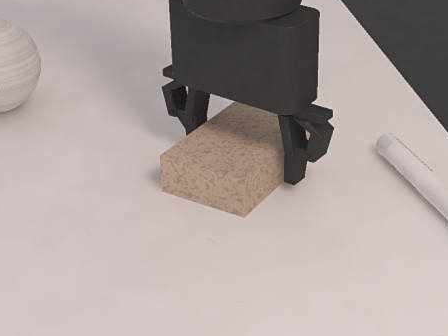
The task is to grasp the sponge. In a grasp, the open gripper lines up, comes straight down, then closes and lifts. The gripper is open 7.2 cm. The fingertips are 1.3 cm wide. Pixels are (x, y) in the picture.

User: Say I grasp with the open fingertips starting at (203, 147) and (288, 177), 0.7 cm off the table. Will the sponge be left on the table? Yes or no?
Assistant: No
